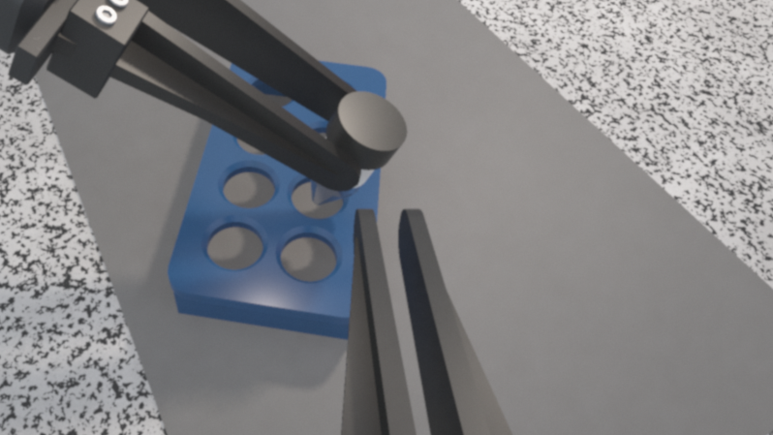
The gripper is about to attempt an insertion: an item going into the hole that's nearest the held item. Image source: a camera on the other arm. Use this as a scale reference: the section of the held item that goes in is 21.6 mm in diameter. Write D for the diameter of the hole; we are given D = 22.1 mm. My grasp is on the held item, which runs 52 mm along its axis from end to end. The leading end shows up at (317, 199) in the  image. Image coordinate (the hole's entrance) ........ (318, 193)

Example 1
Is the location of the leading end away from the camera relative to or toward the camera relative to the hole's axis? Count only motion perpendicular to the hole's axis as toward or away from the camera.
toward
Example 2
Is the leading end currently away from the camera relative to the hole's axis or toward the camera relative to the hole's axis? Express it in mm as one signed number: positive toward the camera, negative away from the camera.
+4
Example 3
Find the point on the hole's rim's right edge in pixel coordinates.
(344, 197)
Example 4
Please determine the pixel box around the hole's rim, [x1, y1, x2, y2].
[291, 173, 344, 215]
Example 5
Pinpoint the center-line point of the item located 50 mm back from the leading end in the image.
(370, 124)
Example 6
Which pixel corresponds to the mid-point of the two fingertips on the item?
(361, 152)
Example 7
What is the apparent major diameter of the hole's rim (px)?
53 px
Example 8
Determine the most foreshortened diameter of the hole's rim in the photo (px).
42 px
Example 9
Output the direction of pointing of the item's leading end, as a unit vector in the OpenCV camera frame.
[-0.32, 0.54, 0.78]
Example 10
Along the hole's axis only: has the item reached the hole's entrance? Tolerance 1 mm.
yes
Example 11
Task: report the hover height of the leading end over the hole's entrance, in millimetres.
1 mm
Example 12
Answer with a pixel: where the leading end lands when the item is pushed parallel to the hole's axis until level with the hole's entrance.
(317, 200)
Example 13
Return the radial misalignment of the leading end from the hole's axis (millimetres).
4 mm
